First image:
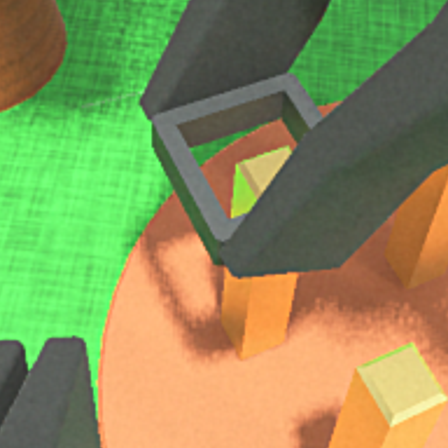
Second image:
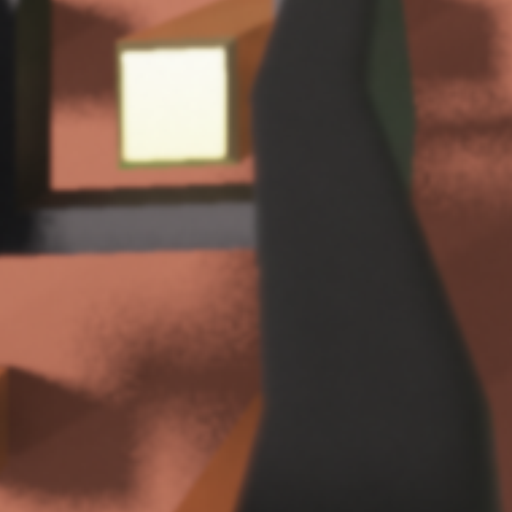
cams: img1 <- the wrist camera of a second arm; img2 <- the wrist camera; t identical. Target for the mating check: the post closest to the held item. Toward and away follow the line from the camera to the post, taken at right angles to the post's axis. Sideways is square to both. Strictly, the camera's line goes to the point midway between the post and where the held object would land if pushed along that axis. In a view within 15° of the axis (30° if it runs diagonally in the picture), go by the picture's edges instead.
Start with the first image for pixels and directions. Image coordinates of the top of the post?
(275, 172)
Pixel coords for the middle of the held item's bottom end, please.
(254, 178)
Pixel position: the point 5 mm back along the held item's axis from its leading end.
(257, 159)
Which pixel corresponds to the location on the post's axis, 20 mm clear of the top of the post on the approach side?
(289, 86)
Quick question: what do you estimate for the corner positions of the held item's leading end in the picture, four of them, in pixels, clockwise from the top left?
(149, 145), (288, 100), (362, 213), (215, 270)
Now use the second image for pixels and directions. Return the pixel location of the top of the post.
(174, 104)
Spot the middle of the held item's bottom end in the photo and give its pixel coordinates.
(174, 53)
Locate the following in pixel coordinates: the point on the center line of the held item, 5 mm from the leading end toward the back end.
(153, 63)
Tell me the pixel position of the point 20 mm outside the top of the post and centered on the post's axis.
(79, 160)
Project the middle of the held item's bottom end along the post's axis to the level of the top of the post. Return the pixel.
(175, 53)
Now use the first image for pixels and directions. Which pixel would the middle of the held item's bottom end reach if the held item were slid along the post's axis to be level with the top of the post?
(254, 179)
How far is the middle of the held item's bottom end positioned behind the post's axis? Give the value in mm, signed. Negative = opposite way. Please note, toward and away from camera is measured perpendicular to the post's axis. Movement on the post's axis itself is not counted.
-1.9
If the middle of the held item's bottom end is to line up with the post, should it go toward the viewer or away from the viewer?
Away
